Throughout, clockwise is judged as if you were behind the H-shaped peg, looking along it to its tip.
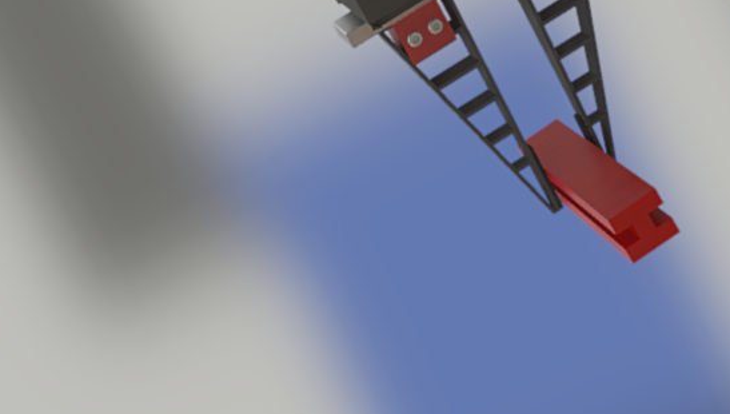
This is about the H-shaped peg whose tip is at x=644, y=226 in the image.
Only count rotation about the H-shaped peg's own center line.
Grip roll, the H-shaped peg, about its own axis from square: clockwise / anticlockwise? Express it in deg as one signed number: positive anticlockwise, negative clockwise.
-3
